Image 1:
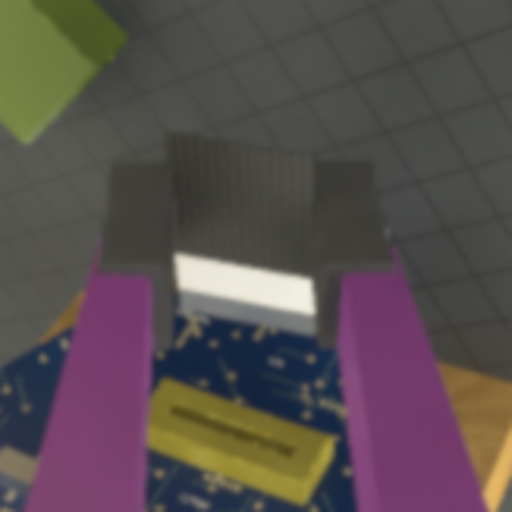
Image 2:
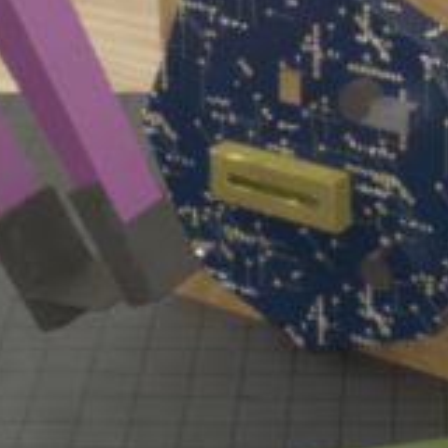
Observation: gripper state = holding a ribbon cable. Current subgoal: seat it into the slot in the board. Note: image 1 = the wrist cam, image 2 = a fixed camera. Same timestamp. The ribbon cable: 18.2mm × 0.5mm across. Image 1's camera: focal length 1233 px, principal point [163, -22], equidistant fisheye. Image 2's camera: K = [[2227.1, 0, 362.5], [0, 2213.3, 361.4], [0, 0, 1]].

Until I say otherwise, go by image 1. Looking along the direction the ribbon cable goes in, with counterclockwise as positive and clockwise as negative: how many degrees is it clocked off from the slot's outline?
9°

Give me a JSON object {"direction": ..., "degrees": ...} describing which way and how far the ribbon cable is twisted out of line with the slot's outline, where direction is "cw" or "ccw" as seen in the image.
{"direction": "ccw", "degrees": 9}

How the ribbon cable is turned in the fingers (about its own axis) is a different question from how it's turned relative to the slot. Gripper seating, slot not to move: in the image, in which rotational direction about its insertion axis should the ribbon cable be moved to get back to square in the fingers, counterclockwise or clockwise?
Counterclockwise

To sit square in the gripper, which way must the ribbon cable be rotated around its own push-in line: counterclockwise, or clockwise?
It must be rotated counterclockwise, by 19 degrees.

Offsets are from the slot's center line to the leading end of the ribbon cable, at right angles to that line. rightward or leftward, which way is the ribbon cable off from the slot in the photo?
rightward

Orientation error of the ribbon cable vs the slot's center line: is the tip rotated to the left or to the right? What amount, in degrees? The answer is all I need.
0 degrees

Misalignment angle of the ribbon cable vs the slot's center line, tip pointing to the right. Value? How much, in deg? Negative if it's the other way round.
0

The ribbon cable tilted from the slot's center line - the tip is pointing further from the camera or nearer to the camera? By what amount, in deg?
0 degrees

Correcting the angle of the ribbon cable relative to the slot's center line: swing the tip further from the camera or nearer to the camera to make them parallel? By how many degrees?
0 degrees

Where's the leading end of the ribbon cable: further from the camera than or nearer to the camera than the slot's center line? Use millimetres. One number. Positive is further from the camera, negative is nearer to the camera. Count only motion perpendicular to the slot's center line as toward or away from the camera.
-0.3
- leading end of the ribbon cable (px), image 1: [247, 320]
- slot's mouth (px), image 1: [231, 428]
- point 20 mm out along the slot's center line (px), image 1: [224, 336]
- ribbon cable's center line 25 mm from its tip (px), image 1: [239, 175]
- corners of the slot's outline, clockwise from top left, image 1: [174, 402], [296, 446], [290, 456], [168, 411]
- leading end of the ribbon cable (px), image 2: [175, 239]
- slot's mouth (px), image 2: [270, 191]
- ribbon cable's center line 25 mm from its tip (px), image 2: [78, 293]
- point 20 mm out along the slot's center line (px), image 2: [200, 230]
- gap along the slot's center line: 23.2 mm
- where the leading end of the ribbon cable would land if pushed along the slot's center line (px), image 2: [258, 194]
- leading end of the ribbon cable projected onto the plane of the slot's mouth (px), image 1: [253, 429]
